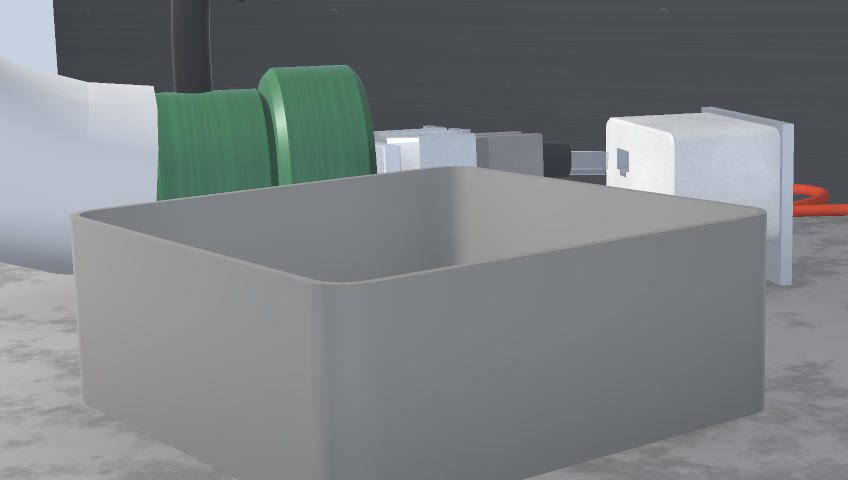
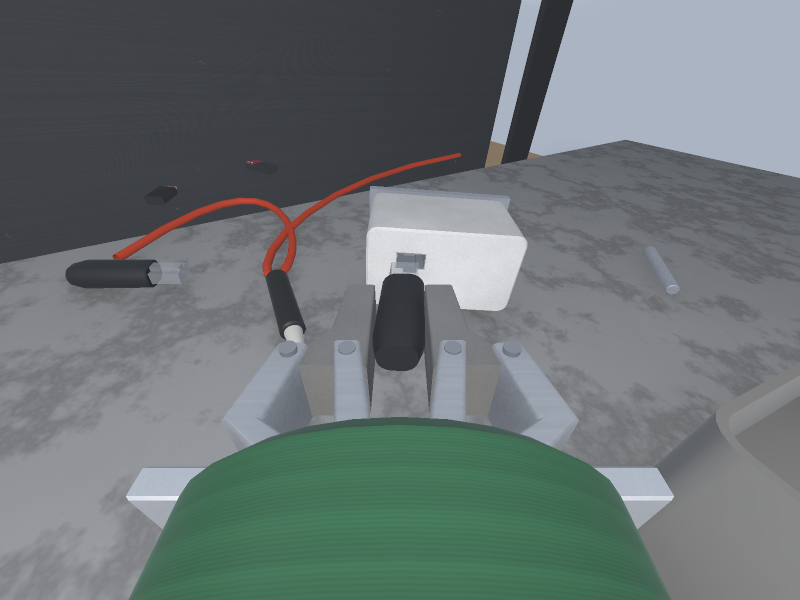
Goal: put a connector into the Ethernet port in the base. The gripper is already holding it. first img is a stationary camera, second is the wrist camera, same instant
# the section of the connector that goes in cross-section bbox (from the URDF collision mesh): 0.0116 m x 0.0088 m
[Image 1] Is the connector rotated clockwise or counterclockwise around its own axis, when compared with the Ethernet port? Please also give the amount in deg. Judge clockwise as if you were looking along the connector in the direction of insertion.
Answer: Counterclockwise, 4°

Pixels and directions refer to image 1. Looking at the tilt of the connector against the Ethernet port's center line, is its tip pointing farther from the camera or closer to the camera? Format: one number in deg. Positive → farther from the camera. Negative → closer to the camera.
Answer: -3

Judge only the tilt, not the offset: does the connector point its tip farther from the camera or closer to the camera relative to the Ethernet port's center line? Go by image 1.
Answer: Closer

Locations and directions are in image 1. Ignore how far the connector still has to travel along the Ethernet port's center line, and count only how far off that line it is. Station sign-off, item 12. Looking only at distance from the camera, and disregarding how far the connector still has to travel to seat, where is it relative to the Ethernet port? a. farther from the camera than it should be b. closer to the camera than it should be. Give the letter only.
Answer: a

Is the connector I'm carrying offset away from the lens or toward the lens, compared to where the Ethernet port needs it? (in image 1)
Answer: It's offset away from the lens.

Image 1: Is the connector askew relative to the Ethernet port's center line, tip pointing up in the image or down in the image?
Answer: Down
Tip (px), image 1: (604, 160)
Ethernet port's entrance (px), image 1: (622, 160)
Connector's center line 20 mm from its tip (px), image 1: (553, 160)
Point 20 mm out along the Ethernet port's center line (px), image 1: (573, 162)
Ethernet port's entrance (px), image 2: (410, 261)
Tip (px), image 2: (405, 268)
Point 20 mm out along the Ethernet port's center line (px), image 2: (412, 287)
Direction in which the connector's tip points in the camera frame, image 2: [0.06, -0.57, 0.82]
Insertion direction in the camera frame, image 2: [0.00, -0.61, 0.79]
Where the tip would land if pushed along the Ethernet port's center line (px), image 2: (404, 260)
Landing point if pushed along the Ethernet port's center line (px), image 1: (620, 159)

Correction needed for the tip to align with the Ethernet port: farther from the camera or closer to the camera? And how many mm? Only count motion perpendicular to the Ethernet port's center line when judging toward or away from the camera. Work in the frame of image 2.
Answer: Farther, 0.3 mm
